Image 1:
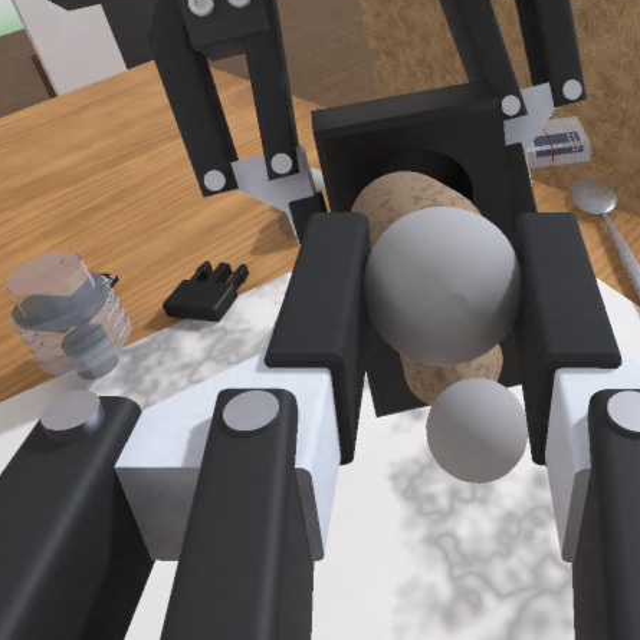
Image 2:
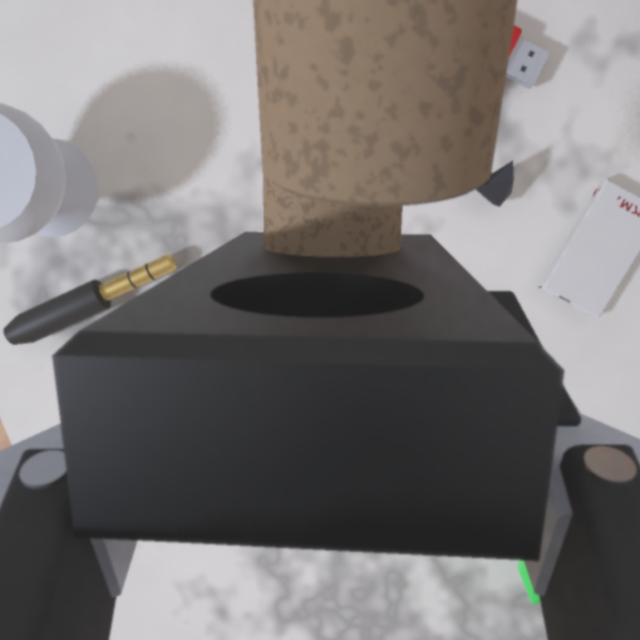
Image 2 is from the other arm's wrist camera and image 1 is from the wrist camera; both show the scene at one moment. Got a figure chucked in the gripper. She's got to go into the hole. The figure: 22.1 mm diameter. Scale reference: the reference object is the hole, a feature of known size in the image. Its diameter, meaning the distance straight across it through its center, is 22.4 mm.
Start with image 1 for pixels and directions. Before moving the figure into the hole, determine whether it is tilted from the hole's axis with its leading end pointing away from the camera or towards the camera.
away
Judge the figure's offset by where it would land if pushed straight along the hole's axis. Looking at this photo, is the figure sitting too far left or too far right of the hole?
It's sitting too far left.
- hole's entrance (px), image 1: (422, 200)
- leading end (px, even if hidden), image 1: (405, 227)
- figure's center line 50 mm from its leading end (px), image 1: (442, 285)
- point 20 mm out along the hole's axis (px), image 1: (440, 239)
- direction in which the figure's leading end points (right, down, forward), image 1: [-0.14, -0.18, 0.97]
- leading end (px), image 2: (374, 169)
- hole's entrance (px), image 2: (317, 291)
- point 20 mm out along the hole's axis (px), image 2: (318, 87)
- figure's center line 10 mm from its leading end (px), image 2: (380, 58)
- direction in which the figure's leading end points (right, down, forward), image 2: [0.01, 0.85, 0.53]
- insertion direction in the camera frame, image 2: [-0.01, 0.96, 0.28]
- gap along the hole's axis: 12.4 mm
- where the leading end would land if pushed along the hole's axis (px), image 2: (370, 293)
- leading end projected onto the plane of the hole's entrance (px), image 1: (396, 204)
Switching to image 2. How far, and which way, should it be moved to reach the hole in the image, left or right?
5.6 mm left
